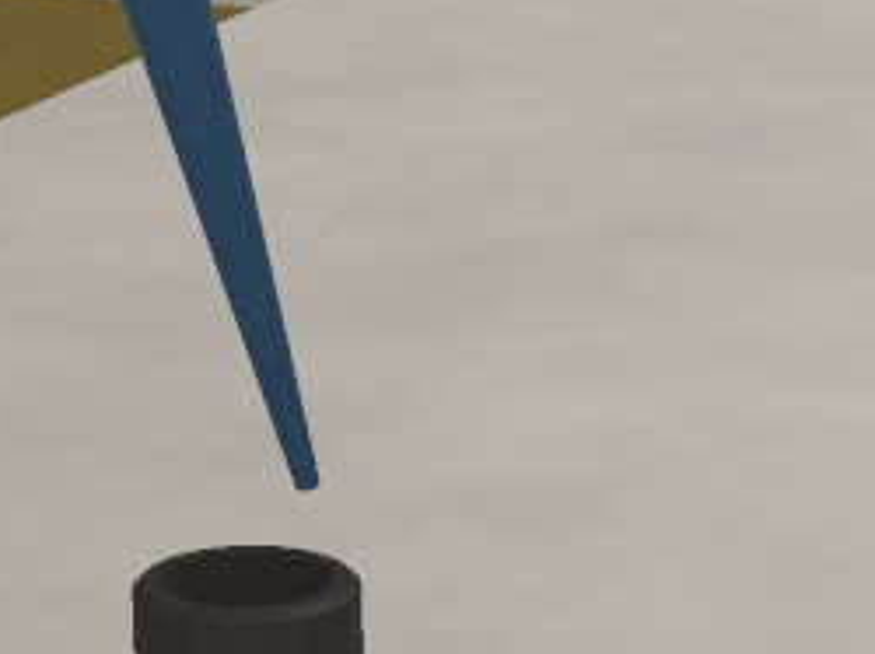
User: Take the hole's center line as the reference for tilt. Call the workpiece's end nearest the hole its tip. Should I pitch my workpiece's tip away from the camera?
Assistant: No.
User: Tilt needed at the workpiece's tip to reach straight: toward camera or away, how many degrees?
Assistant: Toward, 17.8°
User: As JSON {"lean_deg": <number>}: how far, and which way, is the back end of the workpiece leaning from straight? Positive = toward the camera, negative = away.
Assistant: {"lean_deg": 17.8}
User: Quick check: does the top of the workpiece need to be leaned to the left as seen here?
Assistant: No.
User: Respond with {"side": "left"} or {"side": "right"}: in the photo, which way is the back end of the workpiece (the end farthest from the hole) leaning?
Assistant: {"side": "left"}
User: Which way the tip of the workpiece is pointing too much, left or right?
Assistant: It points too much to the right.
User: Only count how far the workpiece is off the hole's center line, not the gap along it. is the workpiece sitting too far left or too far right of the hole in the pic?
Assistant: too far right
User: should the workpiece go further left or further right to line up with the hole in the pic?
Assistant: further left
